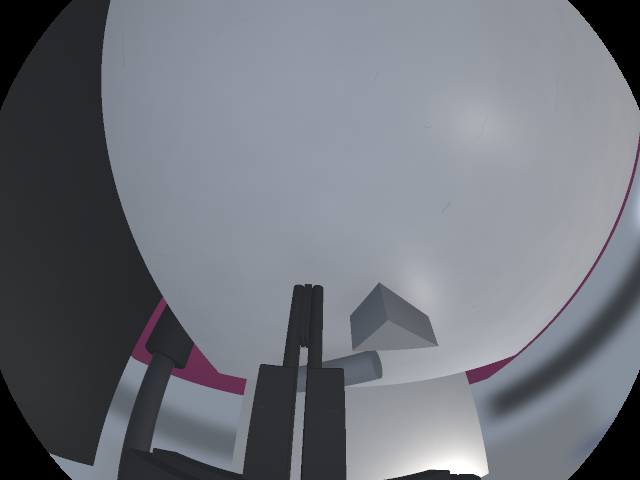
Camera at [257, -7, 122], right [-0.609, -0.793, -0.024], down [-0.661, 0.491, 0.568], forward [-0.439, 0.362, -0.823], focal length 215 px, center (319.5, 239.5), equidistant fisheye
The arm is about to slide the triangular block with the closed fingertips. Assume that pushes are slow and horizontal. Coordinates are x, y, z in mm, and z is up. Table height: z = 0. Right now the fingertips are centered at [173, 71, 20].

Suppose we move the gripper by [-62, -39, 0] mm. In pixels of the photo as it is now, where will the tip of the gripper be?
[394, 310]

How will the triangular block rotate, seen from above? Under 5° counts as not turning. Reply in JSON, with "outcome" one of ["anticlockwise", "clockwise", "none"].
{"outcome": "clockwise"}

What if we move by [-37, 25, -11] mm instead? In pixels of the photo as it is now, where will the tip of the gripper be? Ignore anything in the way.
[314, 314]

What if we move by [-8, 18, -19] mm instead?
[299, 287]

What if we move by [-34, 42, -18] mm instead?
[298, 312]

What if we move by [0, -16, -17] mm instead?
[327, 265]
